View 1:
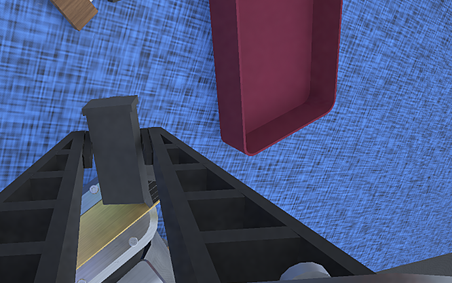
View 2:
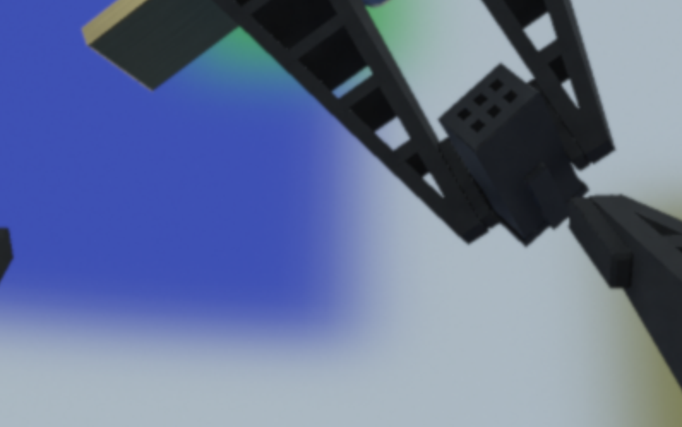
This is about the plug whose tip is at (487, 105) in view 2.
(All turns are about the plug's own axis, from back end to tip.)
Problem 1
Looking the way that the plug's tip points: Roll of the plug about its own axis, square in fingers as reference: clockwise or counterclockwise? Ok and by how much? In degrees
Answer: Clockwise, 15°
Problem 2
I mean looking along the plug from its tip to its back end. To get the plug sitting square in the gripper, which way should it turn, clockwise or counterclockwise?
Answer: Clockwise
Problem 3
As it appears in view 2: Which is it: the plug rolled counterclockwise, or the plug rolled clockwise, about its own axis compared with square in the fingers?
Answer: Counterclockwise
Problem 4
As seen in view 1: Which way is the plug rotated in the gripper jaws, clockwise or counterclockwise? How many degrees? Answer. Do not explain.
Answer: Clockwise, 15°
